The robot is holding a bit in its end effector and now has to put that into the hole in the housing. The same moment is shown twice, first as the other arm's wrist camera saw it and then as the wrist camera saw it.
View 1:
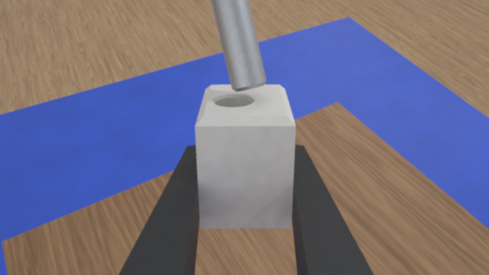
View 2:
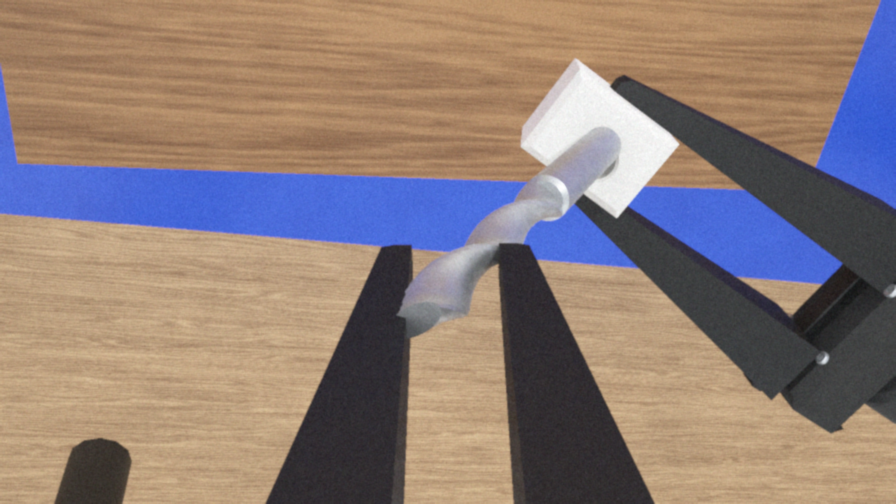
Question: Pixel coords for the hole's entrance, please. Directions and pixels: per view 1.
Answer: [233, 100]
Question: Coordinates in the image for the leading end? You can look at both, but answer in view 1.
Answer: [250, 88]
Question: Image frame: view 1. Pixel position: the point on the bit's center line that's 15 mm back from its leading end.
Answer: [239, 42]
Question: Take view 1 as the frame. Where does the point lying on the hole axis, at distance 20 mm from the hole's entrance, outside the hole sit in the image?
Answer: [232, 38]
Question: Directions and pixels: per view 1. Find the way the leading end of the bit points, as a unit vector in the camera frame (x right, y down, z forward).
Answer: [0.23, 0.96, 0.16]
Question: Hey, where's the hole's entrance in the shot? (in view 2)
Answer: [596, 161]
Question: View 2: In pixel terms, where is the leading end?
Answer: [603, 144]
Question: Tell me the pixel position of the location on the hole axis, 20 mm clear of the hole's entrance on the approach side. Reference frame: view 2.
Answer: [601, 176]
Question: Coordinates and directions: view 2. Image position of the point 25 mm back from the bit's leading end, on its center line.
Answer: [580, 165]
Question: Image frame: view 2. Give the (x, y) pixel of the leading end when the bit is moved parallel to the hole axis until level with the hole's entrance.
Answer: [602, 142]
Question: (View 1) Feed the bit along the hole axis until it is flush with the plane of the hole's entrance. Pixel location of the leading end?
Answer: [250, 98]
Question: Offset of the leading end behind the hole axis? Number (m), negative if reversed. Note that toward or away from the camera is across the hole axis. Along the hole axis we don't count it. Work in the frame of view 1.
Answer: 0.0021
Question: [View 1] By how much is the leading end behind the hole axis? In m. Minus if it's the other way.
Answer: 0.0021
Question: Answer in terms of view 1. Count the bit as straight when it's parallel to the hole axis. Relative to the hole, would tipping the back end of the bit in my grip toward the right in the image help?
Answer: Yes
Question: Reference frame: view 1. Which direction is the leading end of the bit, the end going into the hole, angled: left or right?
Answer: right
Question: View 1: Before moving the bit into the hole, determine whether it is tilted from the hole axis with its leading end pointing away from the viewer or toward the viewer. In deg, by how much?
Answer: 13° toward
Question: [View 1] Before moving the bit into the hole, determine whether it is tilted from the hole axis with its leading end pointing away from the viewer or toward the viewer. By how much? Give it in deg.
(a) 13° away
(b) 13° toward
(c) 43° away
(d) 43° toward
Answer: b
